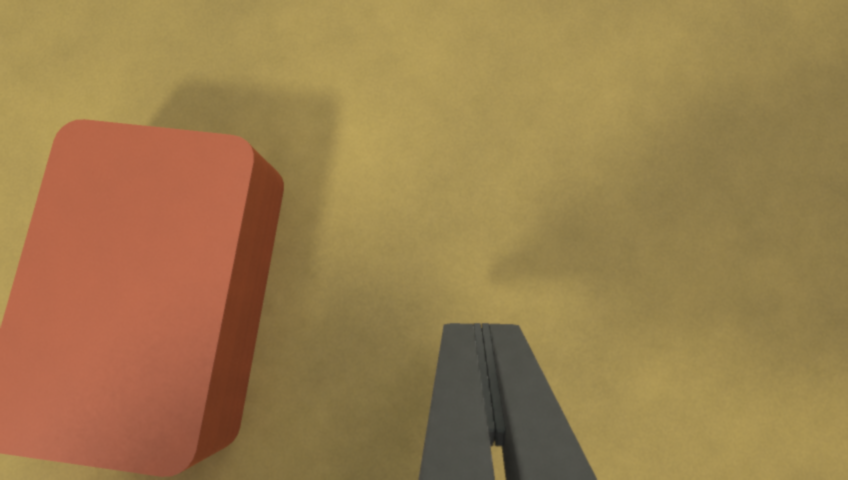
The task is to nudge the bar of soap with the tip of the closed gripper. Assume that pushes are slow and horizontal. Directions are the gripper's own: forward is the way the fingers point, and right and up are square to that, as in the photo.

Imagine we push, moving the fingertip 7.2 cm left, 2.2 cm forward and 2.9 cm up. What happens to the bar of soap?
It slides, and turns counterclockwise by about 30° (seen from above).

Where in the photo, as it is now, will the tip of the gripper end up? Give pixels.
[187, 177]

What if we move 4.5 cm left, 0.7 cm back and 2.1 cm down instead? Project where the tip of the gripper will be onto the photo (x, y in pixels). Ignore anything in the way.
[291, 415]

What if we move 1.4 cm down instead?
[477, 377]
